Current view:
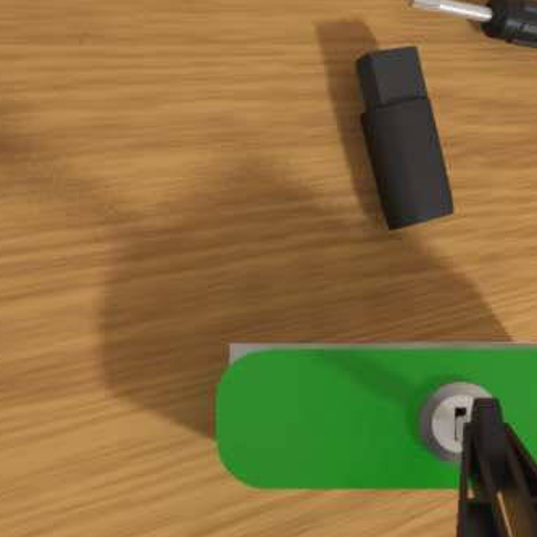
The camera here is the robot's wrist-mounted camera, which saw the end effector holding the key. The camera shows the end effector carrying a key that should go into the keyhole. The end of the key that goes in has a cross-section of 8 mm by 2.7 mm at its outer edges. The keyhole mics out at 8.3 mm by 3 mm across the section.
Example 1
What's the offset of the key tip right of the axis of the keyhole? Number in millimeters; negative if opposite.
0

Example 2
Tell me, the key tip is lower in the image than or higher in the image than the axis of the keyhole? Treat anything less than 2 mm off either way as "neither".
neither
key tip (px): (461,425)
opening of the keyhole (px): (460,423)
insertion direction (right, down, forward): [0.00, -0.05, 1.00]
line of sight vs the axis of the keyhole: 9.5°
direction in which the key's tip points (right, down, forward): [0.00, -0.05, 1.00]

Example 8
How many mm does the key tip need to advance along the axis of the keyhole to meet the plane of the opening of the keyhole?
Unclear when looking along the axis: probably 0 to 16 mm. A look from the side would settle it.
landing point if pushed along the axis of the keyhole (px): (460,424)
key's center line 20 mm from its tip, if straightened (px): (473,435)
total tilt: 0.1°
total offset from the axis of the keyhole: 0 mm
